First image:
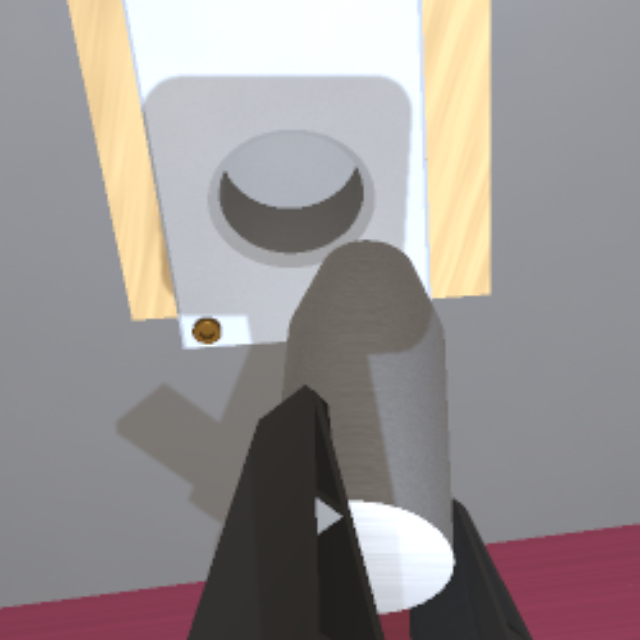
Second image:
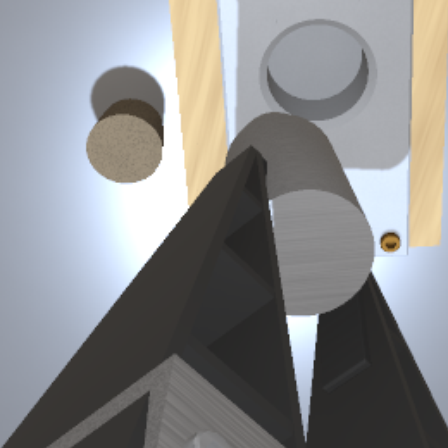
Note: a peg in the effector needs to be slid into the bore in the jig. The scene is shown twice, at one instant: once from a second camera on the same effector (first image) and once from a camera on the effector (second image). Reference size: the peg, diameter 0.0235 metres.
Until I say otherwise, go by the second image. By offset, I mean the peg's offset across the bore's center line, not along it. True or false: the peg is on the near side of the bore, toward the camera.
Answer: False
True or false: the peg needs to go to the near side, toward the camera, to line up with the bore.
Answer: True
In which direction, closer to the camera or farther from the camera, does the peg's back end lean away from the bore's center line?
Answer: Closer
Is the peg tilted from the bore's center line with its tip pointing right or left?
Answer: Left
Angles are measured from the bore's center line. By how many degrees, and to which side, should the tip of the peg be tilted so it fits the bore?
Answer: 5° to the right
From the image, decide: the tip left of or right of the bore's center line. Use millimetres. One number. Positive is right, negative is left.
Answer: -12.4
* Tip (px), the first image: (367, 276)
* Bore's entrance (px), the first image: (291, 201)
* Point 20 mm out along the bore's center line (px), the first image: (293, 267)
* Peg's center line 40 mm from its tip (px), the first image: (361, 473)
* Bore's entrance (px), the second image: (318, 76)
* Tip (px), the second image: (273, 144)
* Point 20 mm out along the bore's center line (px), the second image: (323, 105)
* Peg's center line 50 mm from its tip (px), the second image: (302, 244)
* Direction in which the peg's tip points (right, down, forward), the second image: [-0.12, -0.32, 0.94]
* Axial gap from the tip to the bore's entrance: 30.4 mm
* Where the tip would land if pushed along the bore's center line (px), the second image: (272, 95)
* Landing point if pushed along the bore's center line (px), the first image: (356, 173)
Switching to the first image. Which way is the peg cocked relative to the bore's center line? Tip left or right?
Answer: Right
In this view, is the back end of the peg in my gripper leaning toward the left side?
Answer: Yes
